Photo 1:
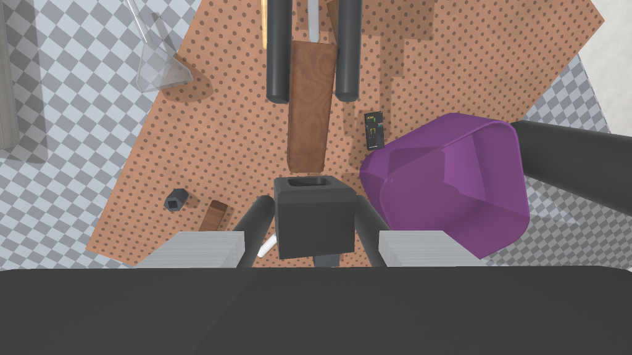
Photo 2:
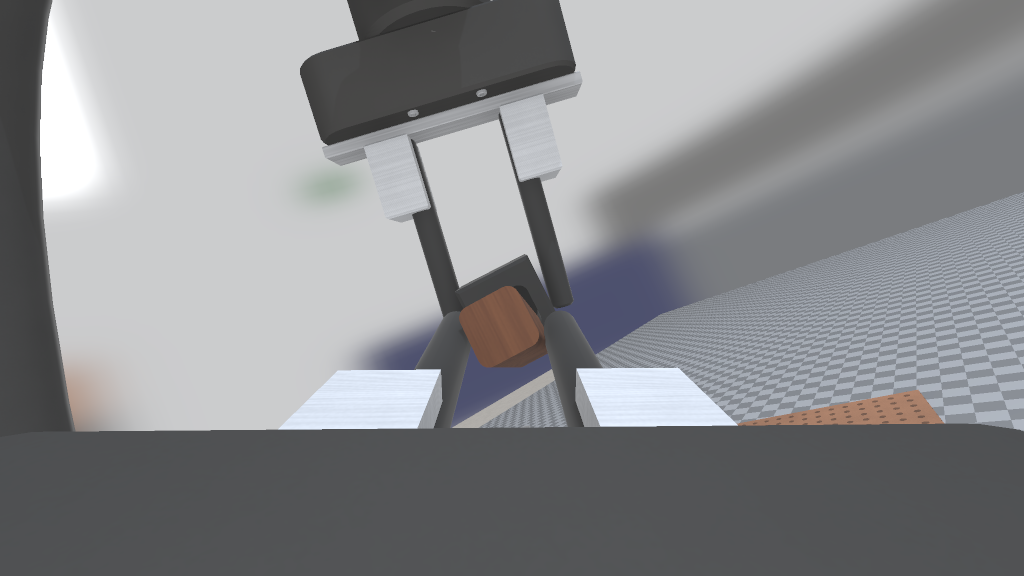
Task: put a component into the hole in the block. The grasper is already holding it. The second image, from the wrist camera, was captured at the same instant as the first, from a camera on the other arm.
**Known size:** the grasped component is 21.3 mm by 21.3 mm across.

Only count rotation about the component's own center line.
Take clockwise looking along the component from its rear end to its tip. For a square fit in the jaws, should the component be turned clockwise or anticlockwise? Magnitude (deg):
clockwise, 27 degrees
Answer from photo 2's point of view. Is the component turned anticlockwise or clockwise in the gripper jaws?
anticlockwise
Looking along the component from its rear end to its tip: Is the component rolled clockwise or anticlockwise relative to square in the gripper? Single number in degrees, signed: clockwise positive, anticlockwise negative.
-27
